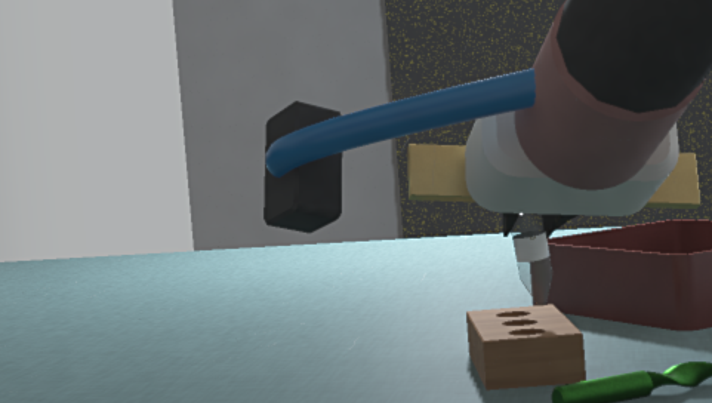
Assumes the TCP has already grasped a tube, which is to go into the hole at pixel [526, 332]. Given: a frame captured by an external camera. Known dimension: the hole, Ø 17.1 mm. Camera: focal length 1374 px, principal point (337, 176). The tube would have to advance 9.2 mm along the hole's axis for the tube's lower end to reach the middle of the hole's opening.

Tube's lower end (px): (541, 305)
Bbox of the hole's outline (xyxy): [507, 328, 545, 335]
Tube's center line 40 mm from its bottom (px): (526, 221)
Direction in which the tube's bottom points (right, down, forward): [0.20, 0.97, 0.11]
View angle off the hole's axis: 80 degrees
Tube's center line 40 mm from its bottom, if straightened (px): (535, 219)
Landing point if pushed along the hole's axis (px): (543, 324)
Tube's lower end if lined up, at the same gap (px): (525, 311)
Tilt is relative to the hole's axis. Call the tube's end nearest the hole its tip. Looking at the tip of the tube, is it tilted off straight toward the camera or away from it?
Away
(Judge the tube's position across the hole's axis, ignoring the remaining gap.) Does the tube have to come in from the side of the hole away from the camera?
Yes
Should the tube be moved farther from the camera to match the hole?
No
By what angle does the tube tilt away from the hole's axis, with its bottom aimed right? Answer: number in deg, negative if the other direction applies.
6
